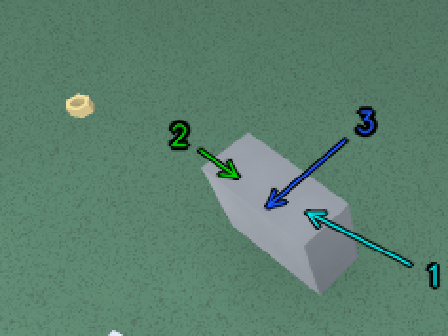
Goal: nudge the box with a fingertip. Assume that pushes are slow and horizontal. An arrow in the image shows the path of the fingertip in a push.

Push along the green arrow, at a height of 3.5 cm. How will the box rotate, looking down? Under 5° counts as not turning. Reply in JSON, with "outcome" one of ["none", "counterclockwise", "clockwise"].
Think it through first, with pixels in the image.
The push goes from [200, 150] to [237, 176].
In the image, it goes mostly right.
The center of mass is at [284, 215]. Projected to the push's height, it's at [281, 205].
The push's line passes through the center of mass.
Pushing right, through the center of mass, slides it with almost no turn.
Answer: {"outcome": "none"}
